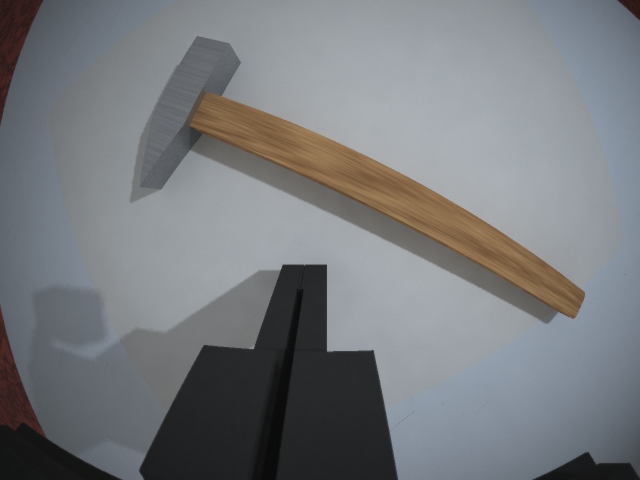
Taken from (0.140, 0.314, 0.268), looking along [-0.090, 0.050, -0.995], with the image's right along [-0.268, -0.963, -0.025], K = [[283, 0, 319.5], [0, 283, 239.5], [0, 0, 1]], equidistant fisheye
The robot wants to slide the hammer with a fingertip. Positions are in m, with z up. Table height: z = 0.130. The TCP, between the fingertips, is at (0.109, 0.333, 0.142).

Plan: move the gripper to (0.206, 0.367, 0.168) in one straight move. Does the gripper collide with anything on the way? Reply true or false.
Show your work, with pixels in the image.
Path of the gripper's tip: (305, 286) to (163, 97)
Height above the table: 0.012 m to 0.038 m
Nothing is in the way.
Answer: false

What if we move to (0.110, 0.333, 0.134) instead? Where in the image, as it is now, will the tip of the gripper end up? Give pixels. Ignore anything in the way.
(306, 281)

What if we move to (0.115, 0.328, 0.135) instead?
(311, 268)

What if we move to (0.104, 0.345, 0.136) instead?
(285, 299)
